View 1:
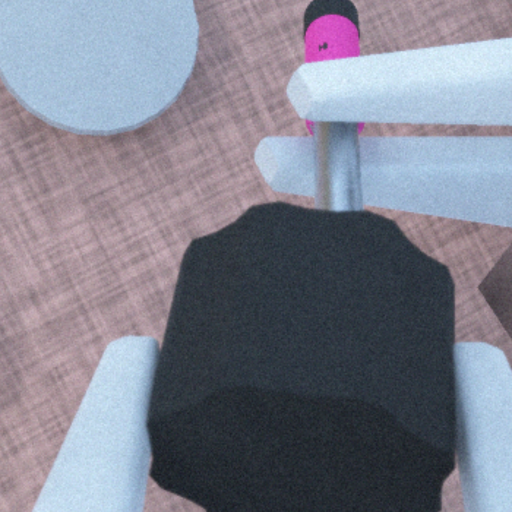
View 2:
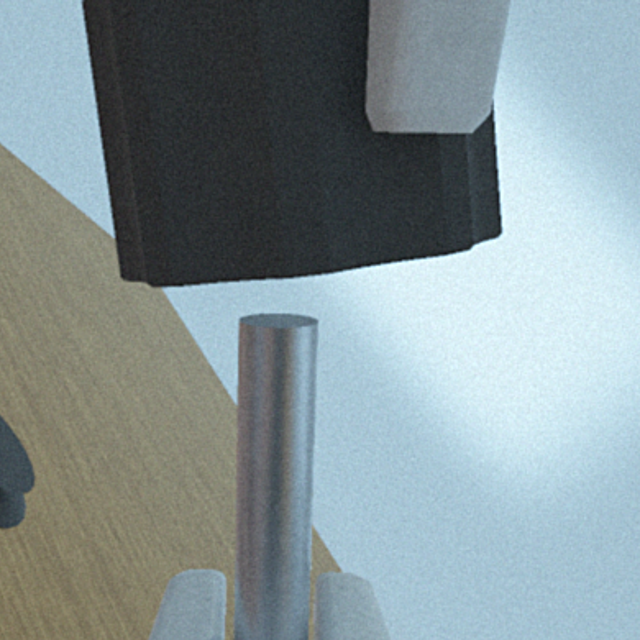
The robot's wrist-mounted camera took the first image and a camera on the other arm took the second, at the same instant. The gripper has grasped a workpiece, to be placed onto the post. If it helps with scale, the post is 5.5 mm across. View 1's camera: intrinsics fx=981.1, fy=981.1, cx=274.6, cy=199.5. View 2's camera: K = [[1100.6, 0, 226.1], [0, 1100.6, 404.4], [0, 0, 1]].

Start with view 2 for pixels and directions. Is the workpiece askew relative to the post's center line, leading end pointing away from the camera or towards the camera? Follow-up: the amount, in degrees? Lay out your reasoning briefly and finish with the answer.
If it were straight, the workpiece would be seen about 83° from end-on
It's seen about 85° from end-on
Its back end leans 85 - 83 = 2° away from the camera, so its leading end points towards the camera
Answer: towards, 2°
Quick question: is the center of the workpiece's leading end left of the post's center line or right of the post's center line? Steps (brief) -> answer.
Leading end at (308, 258), post at (278, 320)
Gap along the axis ≈ 3.7 mm
Pushed straight on, it lands at (307, 310)
Its miss has a component of 28.4 px right
Scale that way ≈ 14.19 px/mm
Offset = 28.4 / 14.19 = 2.0 mm
Answer: right
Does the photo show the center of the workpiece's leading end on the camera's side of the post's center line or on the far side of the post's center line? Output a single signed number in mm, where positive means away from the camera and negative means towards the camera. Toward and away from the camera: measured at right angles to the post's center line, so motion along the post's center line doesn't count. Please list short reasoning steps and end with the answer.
View 2: leading end at (308, 258), post at (278, 320)
View 1: leading end at (315, 291), post at (342, 288)
Let g be the gap along the axis, d the offset away from view 2's camera, and s the offset to the right in view 2
s ≈ 2.0 mm
In view 2 it looks 4.4 mm out along the axis: 0.98 g + 0.18 d = 4.4
In view 1 it looks -2.7 mm across the axis (right is positive): -0.88 d + 0.47 s = -2.7
Solving: g = 3.7 mm, d = 4.1 mm
Answer: 4.1
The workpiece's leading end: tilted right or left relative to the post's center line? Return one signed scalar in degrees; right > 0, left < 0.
8
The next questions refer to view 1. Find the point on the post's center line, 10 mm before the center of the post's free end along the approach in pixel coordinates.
(346, 365)
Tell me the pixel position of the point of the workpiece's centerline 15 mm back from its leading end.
(300, 427)
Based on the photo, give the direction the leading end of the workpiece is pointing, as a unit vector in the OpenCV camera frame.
[0.12, -0.73, 0.67]
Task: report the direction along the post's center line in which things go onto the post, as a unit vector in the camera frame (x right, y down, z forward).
[0.02, -0.66, 0.75]
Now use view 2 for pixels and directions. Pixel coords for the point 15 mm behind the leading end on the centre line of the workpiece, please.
(285, 40)
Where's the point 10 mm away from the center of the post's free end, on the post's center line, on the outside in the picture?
(282, 172)
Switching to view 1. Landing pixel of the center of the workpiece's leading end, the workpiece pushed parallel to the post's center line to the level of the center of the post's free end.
(315, 264)
